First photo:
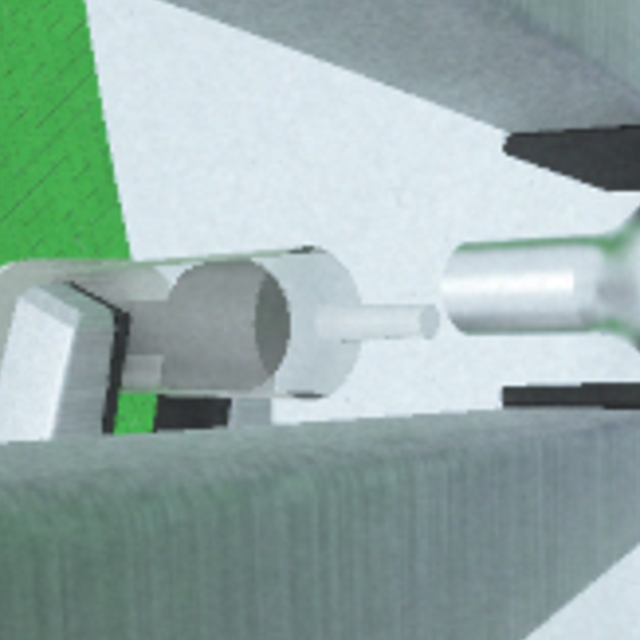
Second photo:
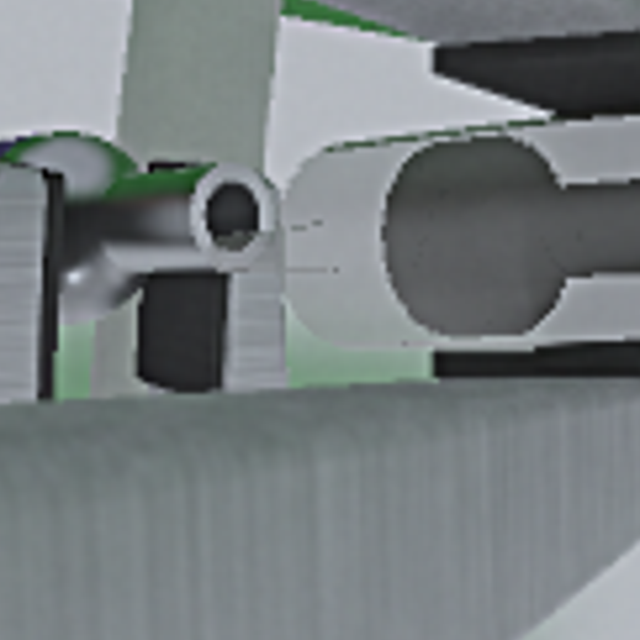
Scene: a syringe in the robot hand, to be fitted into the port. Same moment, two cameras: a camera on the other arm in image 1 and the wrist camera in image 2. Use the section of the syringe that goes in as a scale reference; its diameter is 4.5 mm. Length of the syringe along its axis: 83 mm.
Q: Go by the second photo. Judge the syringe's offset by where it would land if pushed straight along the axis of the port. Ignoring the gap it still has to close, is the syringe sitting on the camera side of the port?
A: Yes
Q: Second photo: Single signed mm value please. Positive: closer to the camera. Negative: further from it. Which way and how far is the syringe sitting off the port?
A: 3.6
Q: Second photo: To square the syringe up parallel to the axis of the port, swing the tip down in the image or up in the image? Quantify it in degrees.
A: Up, 1 deg
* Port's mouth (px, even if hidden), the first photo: (471,289)
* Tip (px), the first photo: (429,320)
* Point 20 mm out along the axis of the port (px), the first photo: (339,295)
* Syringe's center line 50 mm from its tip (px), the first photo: (151,327)
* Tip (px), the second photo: (223,254)
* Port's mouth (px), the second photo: (232,216)
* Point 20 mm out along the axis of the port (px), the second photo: (370,206)
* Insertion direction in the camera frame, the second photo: [-0.82, 0.02, 0.57]
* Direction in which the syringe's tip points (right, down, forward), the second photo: [-0.83, 0.04, 0.56]
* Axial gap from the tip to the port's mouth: 2.9 mm
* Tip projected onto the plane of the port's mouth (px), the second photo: (205,255)
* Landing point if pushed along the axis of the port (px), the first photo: (450,320)
